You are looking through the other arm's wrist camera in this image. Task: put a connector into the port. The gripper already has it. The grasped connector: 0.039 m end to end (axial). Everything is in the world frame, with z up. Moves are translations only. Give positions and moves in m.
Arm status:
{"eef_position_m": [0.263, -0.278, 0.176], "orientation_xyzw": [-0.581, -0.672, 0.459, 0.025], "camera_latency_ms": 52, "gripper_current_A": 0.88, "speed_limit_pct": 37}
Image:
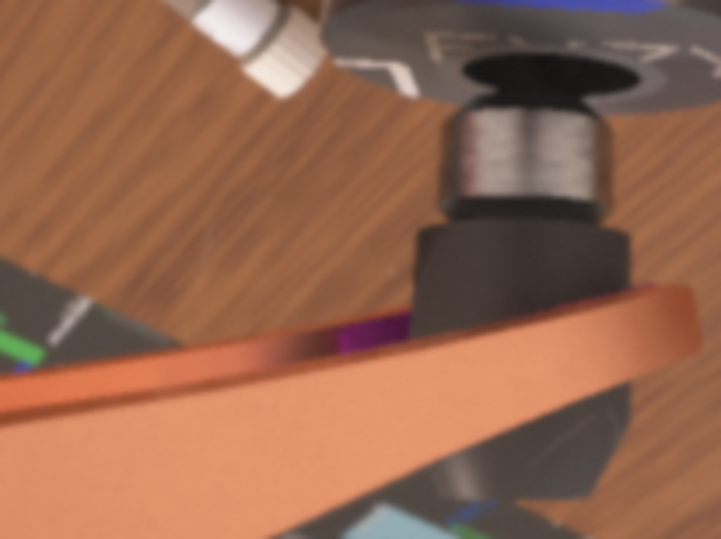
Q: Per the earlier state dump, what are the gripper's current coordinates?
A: [0.263, -0.278, 0.176]
